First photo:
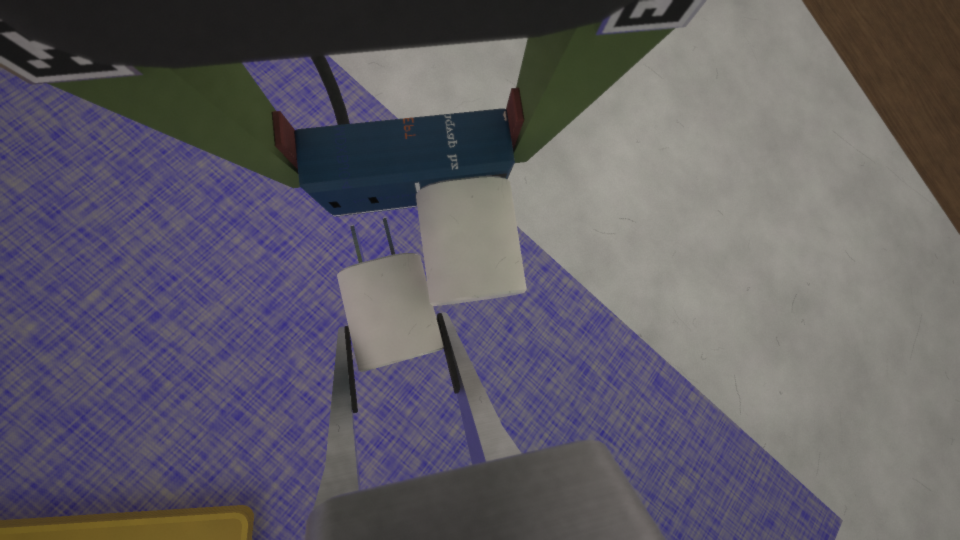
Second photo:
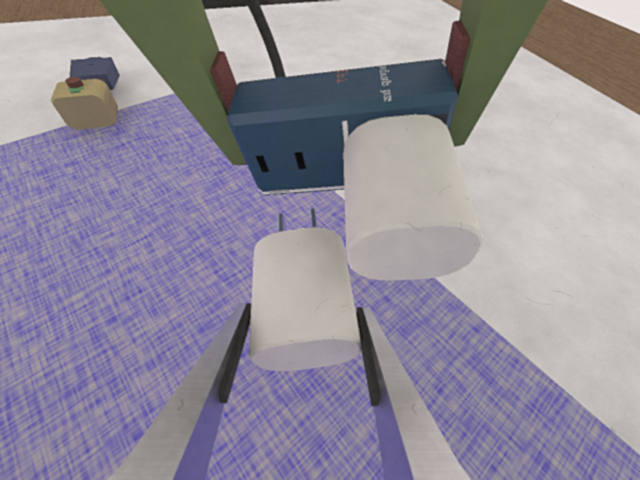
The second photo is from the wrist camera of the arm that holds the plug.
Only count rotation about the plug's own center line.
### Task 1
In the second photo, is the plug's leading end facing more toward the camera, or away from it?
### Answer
Away
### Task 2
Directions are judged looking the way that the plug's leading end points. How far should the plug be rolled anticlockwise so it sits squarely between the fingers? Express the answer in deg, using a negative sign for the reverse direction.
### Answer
-11
